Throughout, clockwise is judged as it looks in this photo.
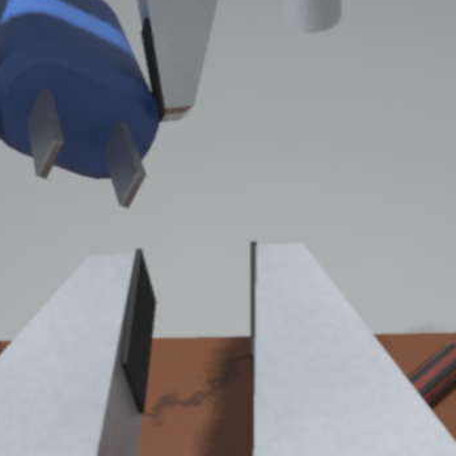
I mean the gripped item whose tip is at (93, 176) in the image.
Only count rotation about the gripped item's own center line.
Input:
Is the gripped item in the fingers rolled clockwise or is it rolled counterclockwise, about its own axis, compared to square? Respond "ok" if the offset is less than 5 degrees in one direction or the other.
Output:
clockwise

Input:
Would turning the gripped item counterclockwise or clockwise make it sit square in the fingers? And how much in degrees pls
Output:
counterclockwise, 31 degrees
